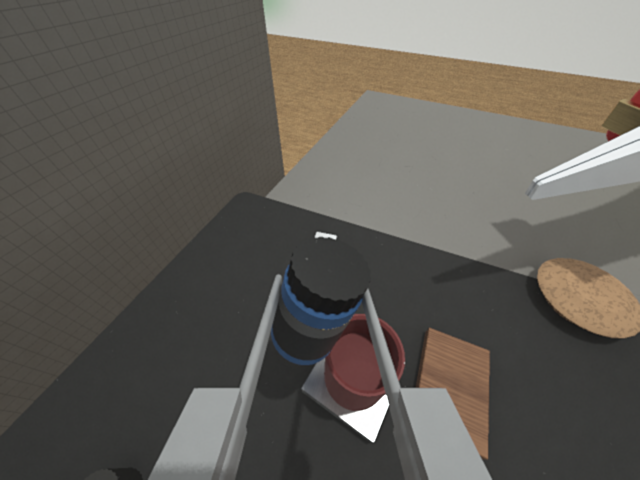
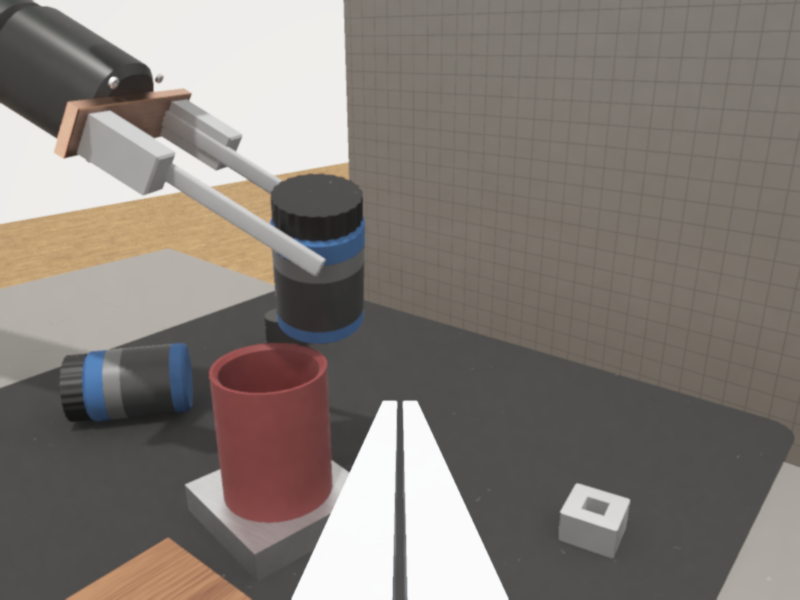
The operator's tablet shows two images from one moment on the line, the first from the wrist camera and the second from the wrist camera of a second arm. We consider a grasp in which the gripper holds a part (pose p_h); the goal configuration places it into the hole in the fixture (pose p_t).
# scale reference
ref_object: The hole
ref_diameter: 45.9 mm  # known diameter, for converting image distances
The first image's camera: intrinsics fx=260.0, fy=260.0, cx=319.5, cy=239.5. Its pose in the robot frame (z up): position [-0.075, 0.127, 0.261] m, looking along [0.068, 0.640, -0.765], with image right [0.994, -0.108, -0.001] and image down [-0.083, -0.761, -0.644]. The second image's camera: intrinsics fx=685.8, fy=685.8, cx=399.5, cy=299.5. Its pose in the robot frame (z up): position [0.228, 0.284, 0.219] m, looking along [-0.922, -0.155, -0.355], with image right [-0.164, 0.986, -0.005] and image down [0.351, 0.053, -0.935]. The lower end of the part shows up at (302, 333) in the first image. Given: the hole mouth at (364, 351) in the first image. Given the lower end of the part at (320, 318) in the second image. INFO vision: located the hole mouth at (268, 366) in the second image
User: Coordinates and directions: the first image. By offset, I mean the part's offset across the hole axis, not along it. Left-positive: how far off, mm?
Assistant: 42.2 mm

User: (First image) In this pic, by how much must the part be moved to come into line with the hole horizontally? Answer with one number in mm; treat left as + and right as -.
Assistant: -42.2 mm

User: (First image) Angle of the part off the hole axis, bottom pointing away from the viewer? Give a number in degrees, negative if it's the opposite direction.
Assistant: -9

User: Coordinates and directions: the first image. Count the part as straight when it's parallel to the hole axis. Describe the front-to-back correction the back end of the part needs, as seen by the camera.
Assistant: Leaning toward the camera
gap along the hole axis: 8.1 mm
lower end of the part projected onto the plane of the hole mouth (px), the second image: (321, 333)

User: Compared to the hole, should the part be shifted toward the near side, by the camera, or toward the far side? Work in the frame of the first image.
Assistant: Toward the near side, 2.8 mm.

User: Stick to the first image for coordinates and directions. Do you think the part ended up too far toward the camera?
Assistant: No
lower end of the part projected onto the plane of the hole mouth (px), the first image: (303, 337)
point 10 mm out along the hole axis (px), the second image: (267, 346)
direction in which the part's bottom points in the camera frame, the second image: [-0.05, 0.80, 0.60]
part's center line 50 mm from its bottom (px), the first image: (321, 289)

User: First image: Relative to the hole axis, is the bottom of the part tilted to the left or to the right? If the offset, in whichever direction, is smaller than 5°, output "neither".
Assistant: left

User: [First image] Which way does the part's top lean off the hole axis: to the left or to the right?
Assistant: right
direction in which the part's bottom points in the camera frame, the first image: [-0.25, 0.71, 0.66]

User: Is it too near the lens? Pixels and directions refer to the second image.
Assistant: No

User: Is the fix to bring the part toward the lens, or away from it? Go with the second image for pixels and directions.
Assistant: Toward the lens, 33.5 mm.
